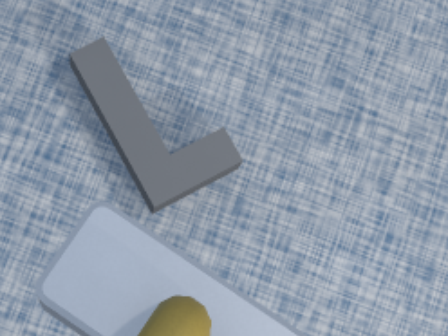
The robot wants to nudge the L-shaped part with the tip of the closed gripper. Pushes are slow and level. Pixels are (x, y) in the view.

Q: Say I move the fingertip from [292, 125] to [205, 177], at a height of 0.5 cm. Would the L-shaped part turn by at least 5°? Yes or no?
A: Yes
